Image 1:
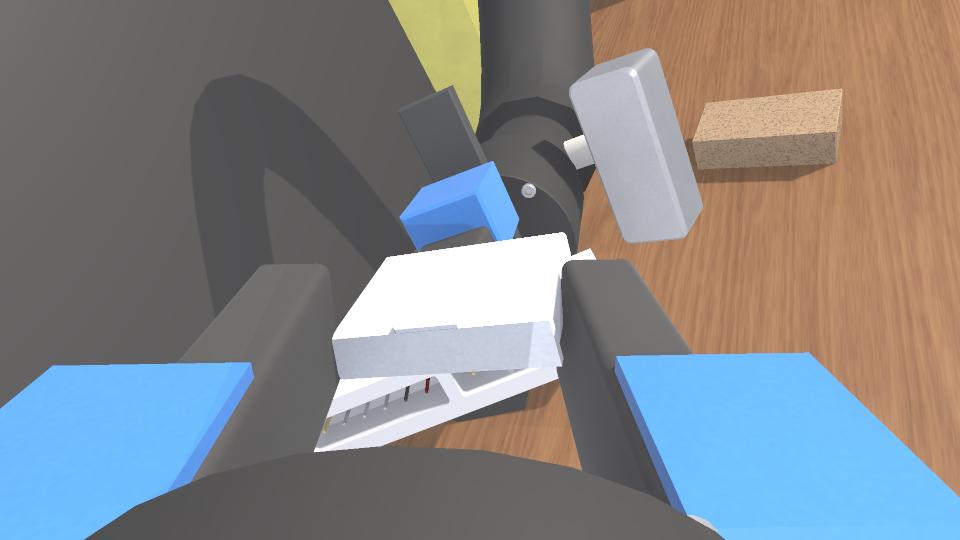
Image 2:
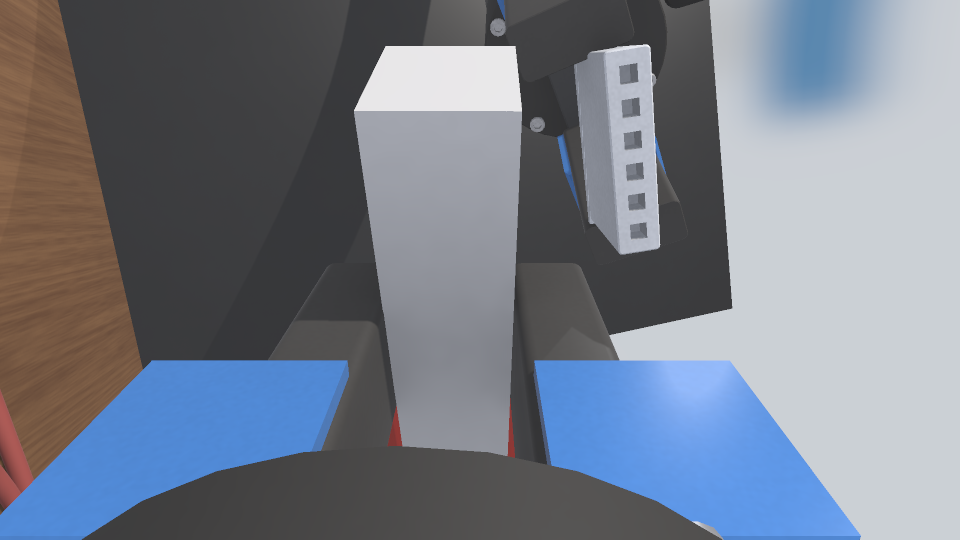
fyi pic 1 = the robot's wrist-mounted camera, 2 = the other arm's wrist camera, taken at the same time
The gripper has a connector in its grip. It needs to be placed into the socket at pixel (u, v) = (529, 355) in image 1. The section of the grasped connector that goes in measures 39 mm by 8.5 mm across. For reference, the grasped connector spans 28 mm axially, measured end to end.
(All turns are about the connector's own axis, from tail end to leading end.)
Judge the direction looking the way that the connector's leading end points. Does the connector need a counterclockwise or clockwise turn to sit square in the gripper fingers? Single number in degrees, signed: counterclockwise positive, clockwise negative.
-16.3
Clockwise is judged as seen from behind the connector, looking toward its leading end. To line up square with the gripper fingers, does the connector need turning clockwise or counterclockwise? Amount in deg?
Clockwise, 16.3°
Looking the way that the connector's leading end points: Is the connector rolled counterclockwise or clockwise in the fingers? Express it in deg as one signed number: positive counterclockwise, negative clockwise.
16.3
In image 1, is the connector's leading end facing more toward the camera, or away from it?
Away
